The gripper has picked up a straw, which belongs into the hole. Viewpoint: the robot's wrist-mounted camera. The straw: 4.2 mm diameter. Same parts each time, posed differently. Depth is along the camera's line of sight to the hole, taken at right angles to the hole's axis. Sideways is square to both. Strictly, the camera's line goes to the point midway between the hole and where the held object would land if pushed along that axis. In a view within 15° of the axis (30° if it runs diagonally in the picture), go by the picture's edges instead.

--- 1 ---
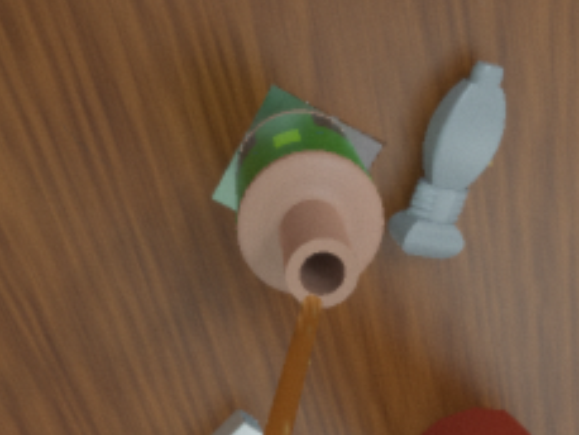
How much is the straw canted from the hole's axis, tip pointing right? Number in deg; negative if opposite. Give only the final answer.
+10
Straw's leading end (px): [312, 304]
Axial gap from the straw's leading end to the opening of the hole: 14.6 mm

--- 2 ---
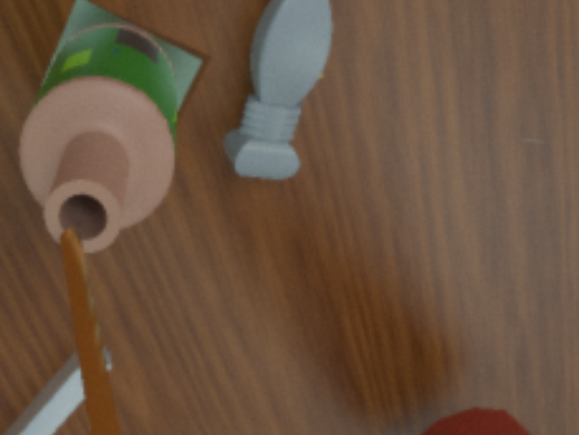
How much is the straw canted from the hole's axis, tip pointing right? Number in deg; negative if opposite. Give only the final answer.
-10
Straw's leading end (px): [70, 239]
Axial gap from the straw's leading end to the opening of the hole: 8.1 mm

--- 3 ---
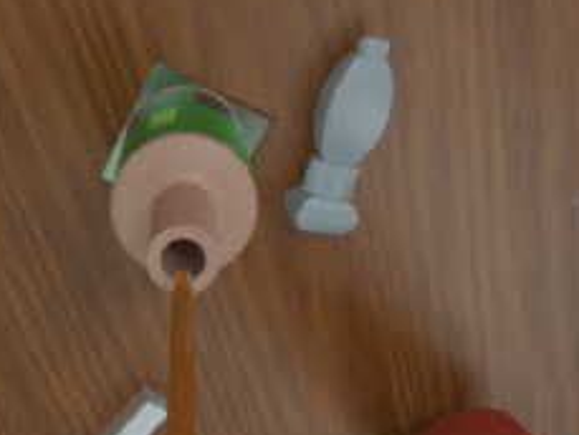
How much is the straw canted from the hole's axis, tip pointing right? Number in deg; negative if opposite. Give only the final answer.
0
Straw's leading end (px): [182, 280]
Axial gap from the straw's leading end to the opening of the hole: 11.4 mm

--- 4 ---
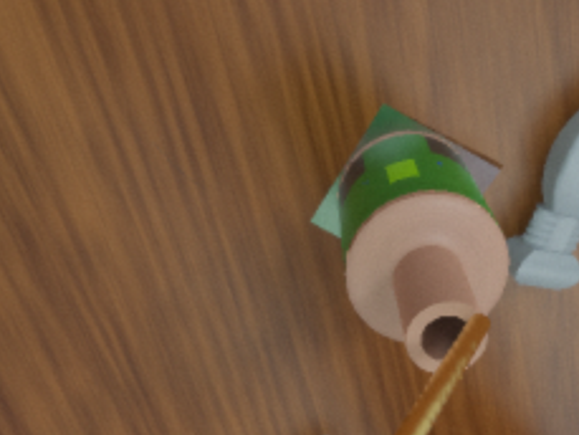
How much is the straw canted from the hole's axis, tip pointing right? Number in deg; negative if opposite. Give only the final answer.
+18
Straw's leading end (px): [479, 323]
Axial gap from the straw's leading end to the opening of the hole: 1.1 mm

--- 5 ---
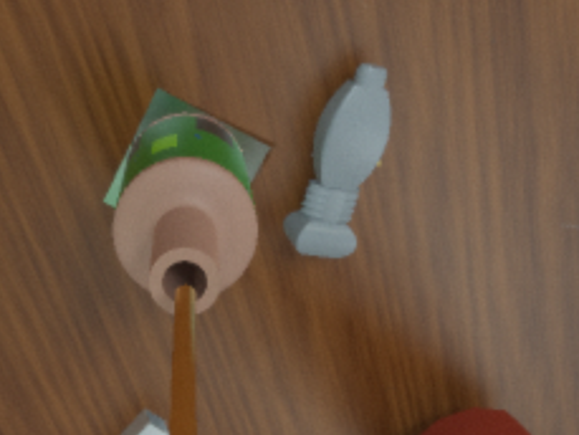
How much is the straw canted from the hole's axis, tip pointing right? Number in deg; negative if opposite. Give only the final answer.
0
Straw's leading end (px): [185, 294]
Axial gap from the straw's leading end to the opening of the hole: 11.7 mm

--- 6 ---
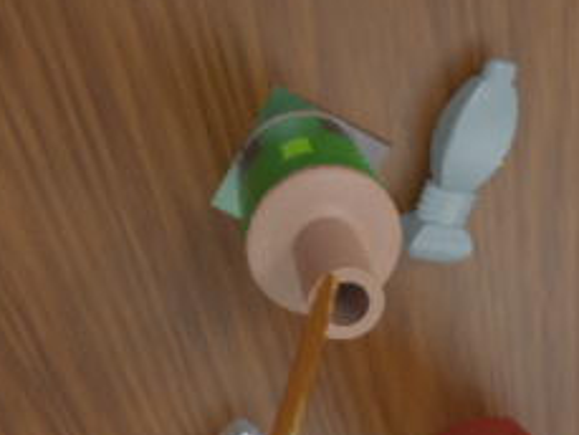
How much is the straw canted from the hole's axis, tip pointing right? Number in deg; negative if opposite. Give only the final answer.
+13
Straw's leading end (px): [328, 283]
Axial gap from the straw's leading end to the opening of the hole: 0.6 mm

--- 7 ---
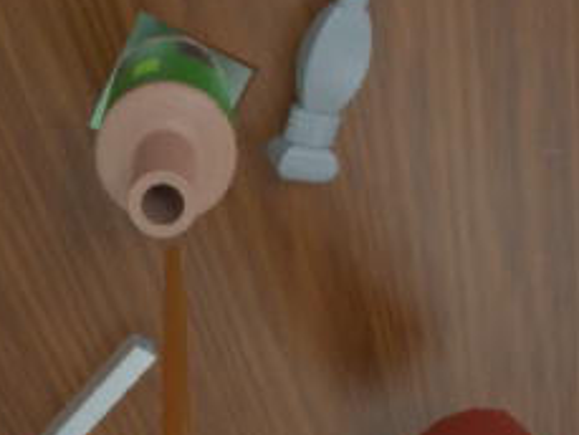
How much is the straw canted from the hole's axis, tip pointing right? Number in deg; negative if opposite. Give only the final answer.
-1
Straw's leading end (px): [175, 255]
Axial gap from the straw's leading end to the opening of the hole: 28.0 mm
